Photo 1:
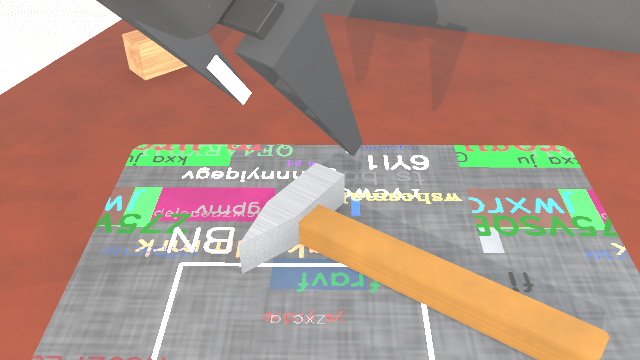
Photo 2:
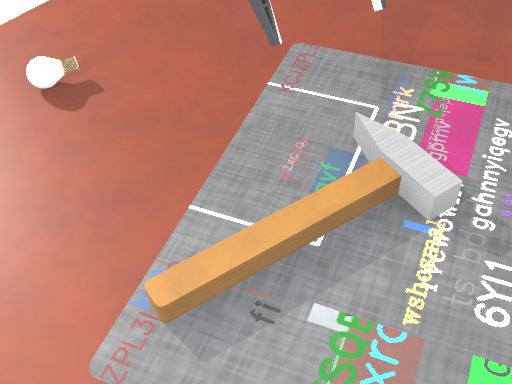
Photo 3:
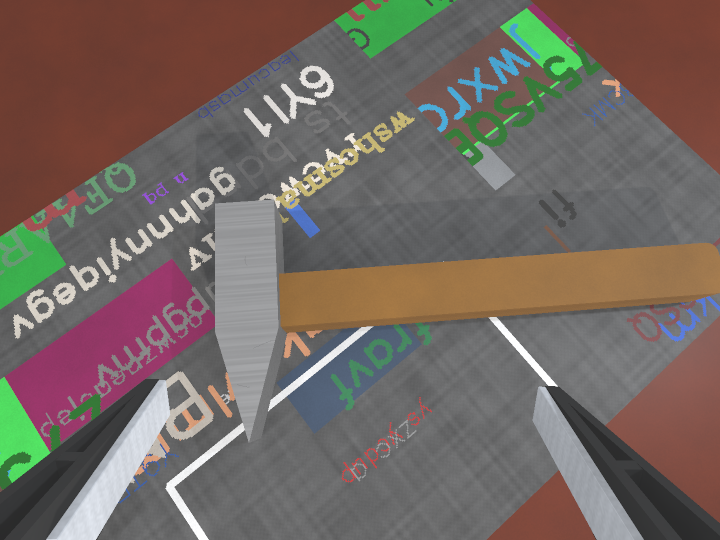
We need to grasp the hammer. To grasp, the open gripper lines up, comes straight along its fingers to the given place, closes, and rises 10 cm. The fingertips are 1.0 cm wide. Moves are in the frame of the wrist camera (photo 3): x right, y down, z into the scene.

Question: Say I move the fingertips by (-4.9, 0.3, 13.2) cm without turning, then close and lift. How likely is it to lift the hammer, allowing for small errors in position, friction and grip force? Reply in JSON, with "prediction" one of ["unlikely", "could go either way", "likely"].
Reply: {"prediction": "could go either way"}
